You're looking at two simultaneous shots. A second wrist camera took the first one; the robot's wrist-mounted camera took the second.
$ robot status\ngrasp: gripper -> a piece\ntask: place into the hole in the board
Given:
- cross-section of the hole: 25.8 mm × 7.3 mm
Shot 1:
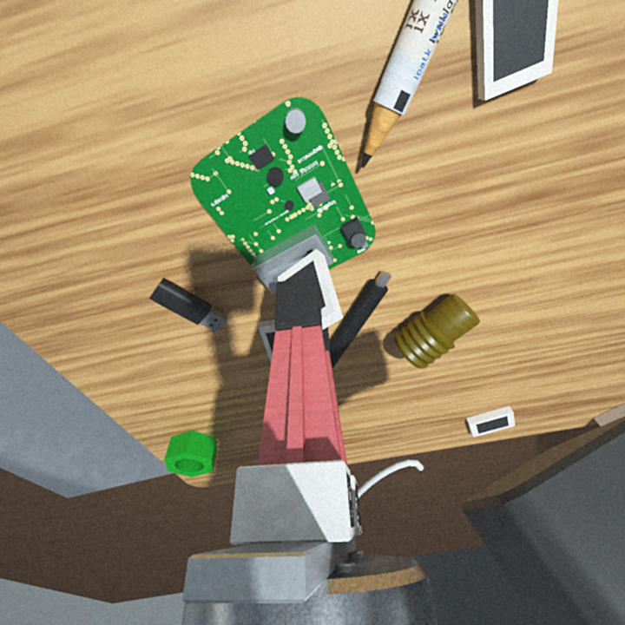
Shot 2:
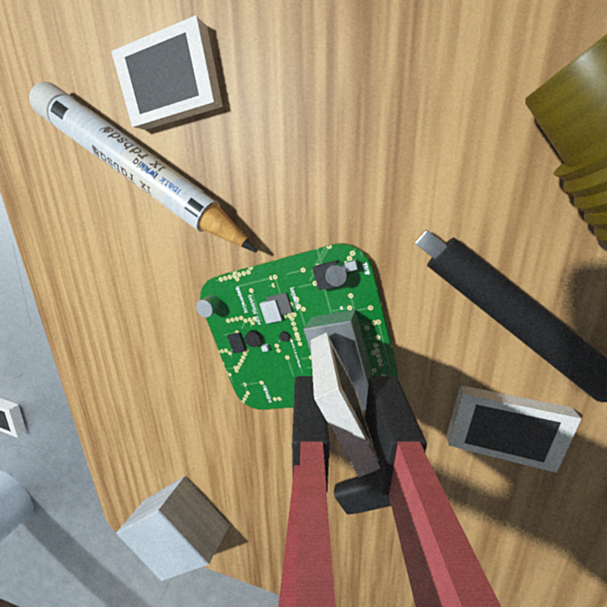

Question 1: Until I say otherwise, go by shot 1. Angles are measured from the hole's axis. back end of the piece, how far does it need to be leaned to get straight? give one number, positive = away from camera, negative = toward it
-15°

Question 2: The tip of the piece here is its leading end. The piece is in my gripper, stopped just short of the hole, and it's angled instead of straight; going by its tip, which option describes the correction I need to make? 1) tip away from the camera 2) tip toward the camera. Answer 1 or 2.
1

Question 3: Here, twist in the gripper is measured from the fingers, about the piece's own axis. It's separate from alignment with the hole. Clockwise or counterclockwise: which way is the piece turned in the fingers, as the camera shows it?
counterclockwise

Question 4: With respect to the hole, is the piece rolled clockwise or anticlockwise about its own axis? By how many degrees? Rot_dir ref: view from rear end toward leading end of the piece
anticlockwise, 11 deg

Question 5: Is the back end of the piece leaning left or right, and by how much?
Right, 8°

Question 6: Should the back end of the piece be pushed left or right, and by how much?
Left, 8°
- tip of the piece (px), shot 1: [300, 266]
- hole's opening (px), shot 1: [292, 266]
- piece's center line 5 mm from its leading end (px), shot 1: [302, 273]
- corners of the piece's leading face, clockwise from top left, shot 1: [277, 276], [316, 248], [324, 255], [285, 282]
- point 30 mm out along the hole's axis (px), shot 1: [292, 302]
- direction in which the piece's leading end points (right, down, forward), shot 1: [-0.19, -0.80, 0.57]
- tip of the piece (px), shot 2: [333, 365]
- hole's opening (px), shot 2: [339, 370]
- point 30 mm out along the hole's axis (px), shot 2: [319, 425]
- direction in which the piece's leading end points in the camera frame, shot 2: [0.00, -0.25, 0.97]
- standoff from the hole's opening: 3.9 mm
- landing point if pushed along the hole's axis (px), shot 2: [335, 359]
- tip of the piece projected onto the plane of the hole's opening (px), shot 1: [300, 262]
